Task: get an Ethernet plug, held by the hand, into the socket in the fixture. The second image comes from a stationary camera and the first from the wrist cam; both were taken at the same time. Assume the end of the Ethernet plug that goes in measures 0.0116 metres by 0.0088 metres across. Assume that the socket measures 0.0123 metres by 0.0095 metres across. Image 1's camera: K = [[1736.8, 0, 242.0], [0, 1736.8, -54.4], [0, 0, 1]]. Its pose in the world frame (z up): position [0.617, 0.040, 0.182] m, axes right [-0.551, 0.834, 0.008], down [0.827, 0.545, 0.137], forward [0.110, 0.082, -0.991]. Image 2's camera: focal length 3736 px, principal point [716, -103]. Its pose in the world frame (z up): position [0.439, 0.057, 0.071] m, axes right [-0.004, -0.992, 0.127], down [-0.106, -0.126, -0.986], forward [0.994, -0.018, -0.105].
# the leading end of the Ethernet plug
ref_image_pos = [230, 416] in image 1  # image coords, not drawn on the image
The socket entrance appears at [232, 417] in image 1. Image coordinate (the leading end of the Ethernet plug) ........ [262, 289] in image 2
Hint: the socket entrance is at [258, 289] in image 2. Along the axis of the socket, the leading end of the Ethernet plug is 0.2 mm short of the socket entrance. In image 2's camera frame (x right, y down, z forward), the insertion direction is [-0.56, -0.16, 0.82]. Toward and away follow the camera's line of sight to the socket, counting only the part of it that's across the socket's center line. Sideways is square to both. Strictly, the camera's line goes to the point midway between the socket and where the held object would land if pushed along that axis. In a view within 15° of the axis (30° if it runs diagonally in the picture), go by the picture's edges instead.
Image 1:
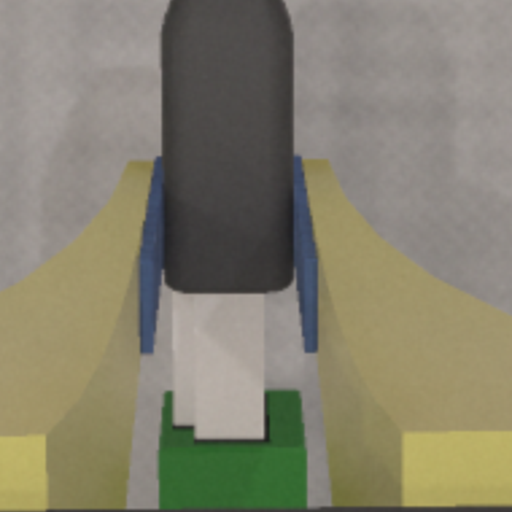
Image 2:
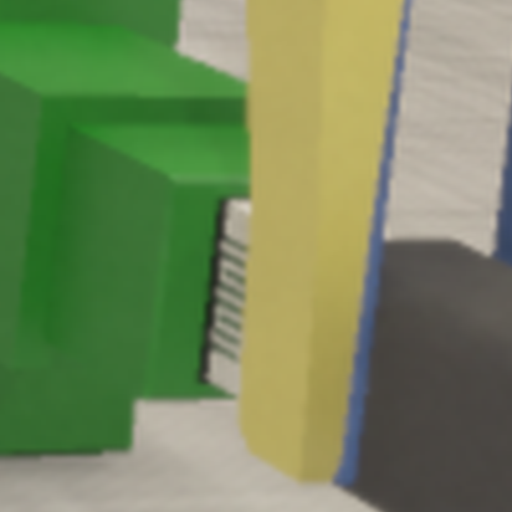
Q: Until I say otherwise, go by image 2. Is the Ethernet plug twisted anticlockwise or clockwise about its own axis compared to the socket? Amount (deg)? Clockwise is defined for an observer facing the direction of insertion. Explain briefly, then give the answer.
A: Across its tip, its midline runs from [252, 377] to [272, 201]
Matched to the socket, that would run from [252, 377] to [272, 201]
So it's rolled about 0°
Answer: 0°
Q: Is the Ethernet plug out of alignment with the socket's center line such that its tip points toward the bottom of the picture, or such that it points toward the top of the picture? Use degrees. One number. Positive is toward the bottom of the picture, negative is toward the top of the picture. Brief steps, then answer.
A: Tip at [262, 289]
30 mm back along its center line: [498, 414]
If it were straight, that would be at [498, 415]
The difference has a component of 0.7 px toward the top of the picture
At about 17.42 px/mm, that's 0.7 / 17.42 = 0.0 mm
Its tail end leans asin(0.0 / 30) = 0° that way
Answer: 0
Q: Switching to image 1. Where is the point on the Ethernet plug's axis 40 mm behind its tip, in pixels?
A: [226, 21]
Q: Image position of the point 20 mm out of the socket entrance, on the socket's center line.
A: [230, 223]
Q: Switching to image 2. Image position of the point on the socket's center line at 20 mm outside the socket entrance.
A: [409, 370]
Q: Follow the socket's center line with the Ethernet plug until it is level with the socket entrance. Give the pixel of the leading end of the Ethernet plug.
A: [261, 289]
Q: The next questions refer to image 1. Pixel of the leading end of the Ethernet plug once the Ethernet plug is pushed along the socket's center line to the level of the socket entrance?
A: [230, 417]
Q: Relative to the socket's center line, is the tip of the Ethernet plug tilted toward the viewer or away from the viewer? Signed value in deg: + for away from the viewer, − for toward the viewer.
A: 0
